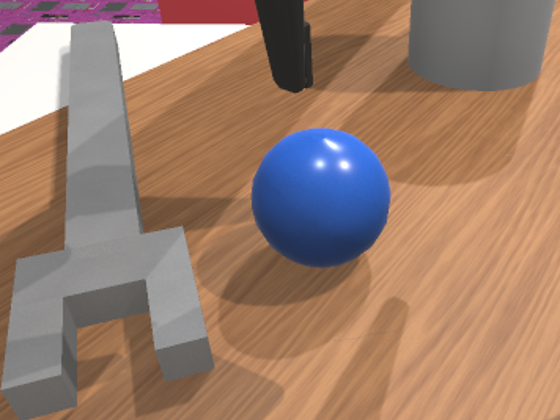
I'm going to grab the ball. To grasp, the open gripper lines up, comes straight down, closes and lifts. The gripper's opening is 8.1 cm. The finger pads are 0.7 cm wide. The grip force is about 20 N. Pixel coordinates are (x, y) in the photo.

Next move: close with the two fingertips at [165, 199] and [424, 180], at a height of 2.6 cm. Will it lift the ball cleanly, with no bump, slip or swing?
Yes
